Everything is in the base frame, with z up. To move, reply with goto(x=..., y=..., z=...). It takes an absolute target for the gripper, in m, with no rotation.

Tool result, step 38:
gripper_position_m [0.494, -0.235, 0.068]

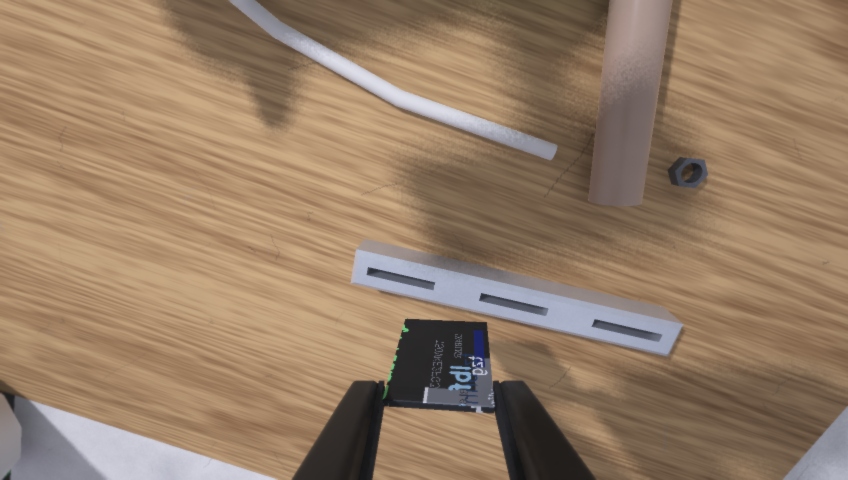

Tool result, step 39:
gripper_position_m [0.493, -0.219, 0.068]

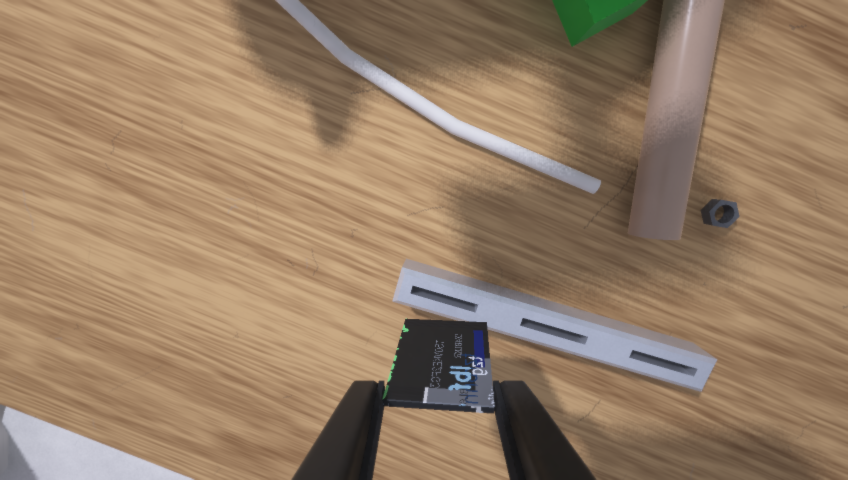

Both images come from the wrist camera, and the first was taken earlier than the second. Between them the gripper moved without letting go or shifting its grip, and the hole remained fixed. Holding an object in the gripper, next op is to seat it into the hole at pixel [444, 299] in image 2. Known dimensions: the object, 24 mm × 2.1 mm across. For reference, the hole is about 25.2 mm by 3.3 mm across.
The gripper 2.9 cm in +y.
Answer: goto(x=0.493, y=-0.190, z=0.068)

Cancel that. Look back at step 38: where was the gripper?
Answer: [0.494, -0.235, 0.068]
